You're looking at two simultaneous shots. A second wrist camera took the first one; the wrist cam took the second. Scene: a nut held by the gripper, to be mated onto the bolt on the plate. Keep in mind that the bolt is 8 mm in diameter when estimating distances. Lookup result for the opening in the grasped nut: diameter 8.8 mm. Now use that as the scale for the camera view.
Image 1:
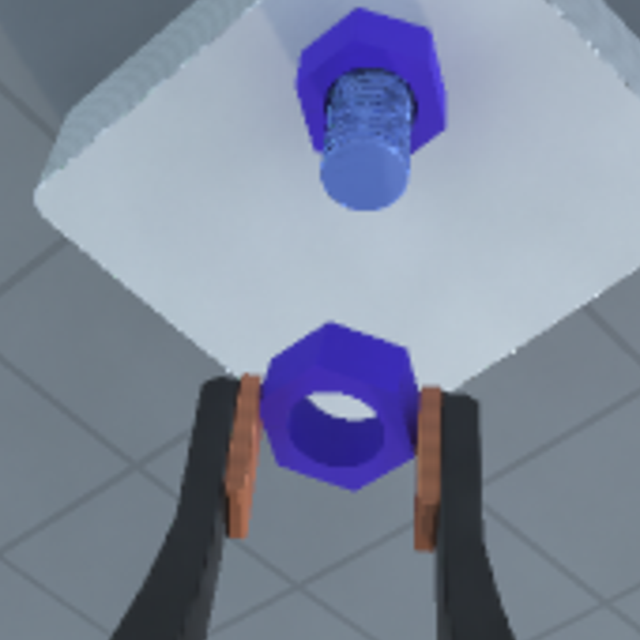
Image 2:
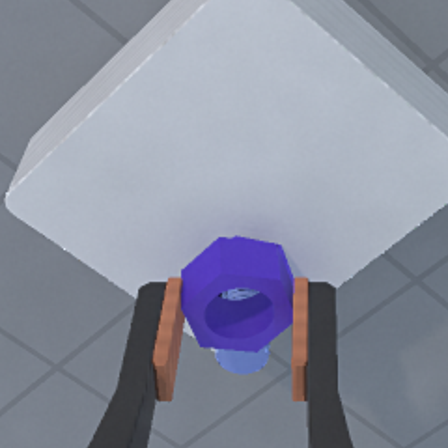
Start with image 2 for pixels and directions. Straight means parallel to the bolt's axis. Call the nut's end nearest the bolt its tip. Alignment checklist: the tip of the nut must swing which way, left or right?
right

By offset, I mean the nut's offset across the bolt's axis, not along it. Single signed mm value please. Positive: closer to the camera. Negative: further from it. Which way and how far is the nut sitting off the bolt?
19.6

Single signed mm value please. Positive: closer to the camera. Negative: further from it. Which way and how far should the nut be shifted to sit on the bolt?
-19.6

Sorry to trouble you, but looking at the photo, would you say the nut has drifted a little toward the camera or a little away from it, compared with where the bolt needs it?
toward

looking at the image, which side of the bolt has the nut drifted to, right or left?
left

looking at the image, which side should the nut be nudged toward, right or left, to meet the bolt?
right
